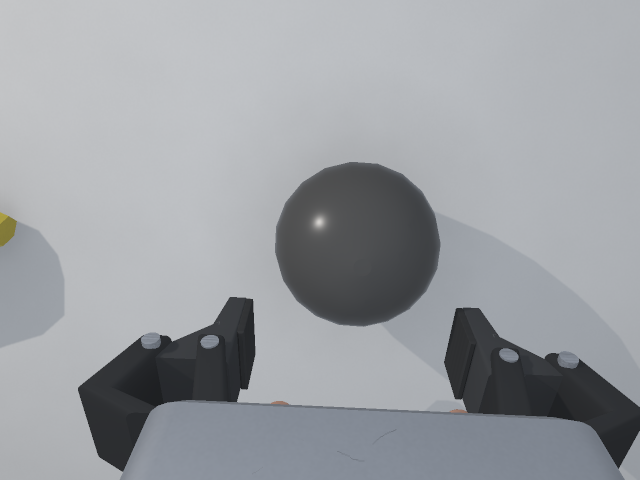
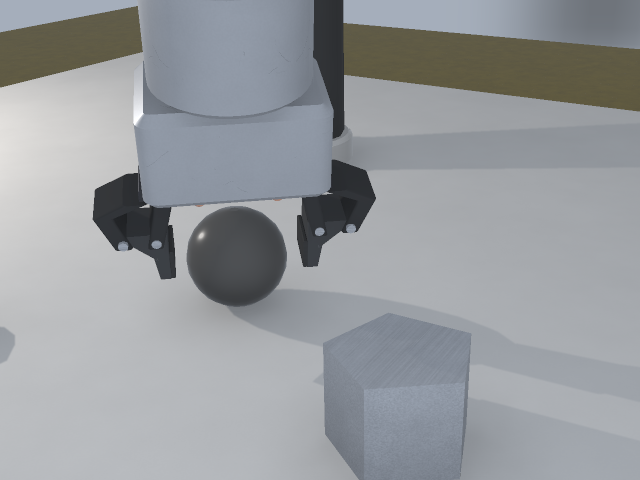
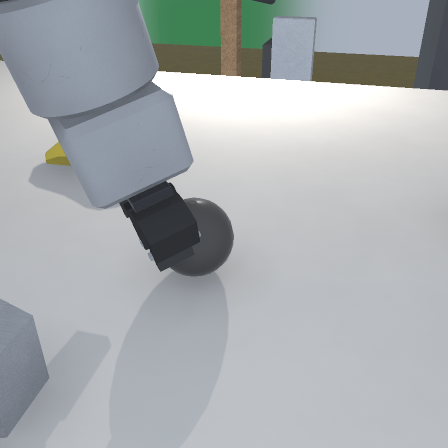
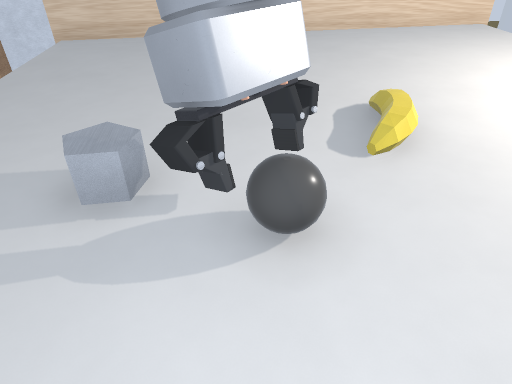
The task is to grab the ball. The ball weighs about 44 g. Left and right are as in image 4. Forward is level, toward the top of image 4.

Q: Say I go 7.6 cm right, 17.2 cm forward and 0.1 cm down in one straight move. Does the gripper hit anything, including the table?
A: No
